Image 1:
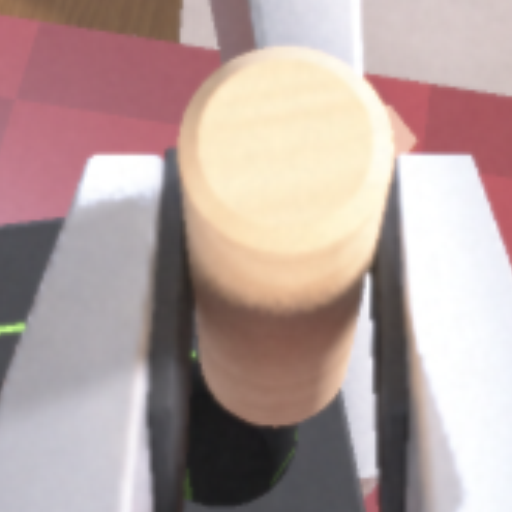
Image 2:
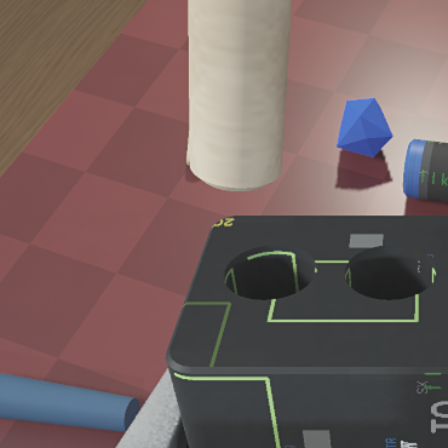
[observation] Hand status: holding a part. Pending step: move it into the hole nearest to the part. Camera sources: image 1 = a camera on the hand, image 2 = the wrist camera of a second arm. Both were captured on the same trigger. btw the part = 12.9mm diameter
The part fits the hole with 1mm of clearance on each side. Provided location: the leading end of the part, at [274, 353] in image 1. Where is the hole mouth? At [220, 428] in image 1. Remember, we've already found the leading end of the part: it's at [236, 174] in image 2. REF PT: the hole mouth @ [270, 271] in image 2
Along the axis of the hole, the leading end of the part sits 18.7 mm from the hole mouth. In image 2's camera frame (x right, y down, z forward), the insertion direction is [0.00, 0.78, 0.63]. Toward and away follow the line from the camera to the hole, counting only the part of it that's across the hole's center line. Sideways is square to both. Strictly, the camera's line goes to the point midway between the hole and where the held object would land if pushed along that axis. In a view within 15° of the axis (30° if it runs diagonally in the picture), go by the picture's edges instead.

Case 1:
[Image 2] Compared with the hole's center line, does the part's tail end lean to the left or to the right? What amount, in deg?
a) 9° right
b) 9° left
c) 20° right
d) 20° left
a
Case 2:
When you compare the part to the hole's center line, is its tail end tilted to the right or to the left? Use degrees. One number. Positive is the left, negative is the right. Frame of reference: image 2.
-9
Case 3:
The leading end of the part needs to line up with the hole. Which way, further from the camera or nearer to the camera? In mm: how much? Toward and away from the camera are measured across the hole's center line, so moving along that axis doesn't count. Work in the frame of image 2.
Further, 0.8 mm
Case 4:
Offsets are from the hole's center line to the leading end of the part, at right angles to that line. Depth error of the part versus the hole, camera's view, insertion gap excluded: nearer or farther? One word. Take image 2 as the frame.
nearer
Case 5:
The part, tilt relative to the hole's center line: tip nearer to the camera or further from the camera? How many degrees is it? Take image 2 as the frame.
Nearer, 1°
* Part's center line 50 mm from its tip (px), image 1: [283, 197]
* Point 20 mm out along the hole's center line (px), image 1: [250, 369]
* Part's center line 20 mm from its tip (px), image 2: [239, 37]
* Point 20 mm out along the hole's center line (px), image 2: [254, 161]
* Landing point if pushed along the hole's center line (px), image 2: [252, 276]
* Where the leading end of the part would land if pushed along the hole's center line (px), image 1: [244, 409]
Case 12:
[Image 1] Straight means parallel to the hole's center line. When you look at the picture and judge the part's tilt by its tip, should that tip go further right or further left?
The tip should go further left.
